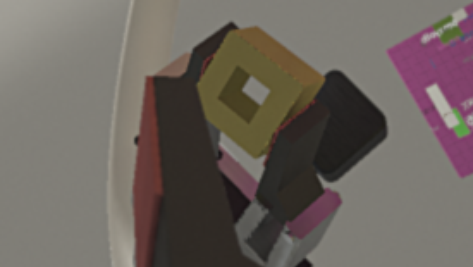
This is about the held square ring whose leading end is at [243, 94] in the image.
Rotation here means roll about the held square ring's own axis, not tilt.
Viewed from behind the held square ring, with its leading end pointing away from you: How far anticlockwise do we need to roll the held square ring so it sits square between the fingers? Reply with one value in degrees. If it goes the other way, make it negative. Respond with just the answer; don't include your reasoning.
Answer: +5
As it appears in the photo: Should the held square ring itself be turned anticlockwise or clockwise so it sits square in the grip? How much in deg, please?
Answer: 5° clockwise
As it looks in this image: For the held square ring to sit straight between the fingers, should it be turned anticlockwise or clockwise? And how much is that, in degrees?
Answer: 5° clockwise
